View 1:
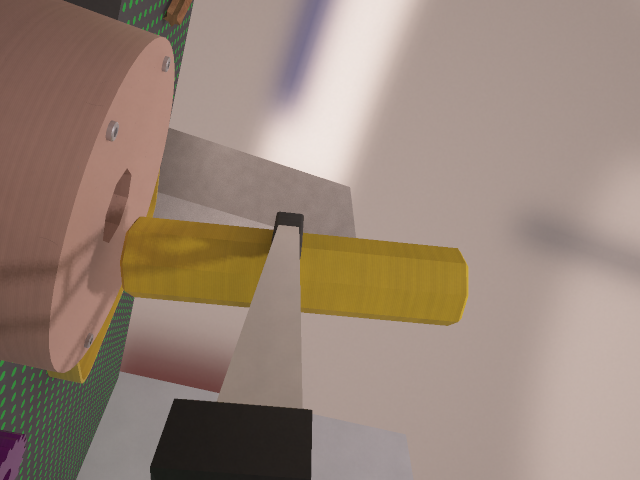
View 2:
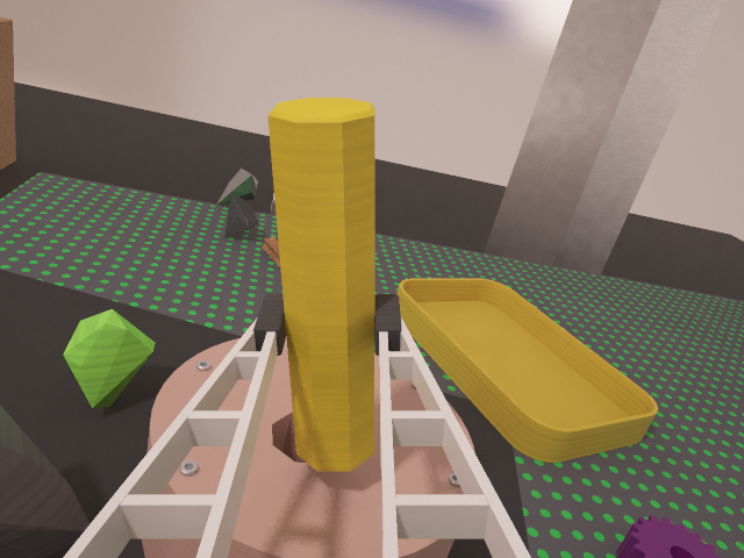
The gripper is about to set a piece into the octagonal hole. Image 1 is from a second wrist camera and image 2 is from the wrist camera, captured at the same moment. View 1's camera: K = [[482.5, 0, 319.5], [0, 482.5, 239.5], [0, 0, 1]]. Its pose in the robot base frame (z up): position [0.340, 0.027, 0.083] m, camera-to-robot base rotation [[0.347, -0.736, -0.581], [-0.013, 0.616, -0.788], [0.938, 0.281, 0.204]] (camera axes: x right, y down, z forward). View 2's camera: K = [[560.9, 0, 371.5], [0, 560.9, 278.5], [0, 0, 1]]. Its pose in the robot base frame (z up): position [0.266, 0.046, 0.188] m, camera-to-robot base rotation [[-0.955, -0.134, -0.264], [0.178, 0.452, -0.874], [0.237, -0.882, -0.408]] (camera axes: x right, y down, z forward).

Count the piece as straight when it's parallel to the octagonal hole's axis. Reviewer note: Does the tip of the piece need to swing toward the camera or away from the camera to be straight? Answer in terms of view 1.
The tip needs to swing 10° toward the camera.

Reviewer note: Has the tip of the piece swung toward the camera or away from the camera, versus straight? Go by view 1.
The tip has swung 10° away from the camera.

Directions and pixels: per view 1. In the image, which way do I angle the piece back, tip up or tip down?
Tip up

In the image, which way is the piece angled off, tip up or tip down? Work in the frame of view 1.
Tip down

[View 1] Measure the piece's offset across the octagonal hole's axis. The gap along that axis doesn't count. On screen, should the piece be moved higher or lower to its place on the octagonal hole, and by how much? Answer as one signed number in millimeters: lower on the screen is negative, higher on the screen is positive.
+15.0 mm

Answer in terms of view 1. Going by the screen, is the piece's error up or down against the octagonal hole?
The error is down on the screen.

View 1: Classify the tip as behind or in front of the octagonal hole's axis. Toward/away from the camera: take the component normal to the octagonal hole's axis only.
In front
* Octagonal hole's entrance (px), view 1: [117, 206]
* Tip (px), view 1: [133, 256]
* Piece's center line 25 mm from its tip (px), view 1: [208, 263]
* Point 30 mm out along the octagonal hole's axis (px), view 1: [203, 230]
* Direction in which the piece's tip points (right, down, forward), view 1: [-0.99, -0.10, -0.05]
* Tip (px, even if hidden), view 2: [336, 445]
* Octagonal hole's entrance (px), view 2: [307, 436]
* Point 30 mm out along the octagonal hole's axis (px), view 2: [324, 369]
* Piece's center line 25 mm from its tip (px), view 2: [334, 385]
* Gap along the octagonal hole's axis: 11.0 mm
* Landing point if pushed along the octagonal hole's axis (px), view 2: [329, 469]
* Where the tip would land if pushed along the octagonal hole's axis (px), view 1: [99, 247]

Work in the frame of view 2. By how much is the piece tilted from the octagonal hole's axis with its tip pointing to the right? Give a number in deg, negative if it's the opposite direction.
13

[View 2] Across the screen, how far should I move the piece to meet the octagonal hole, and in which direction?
10.3 mm to the left

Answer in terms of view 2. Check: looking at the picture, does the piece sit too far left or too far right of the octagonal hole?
Too far right
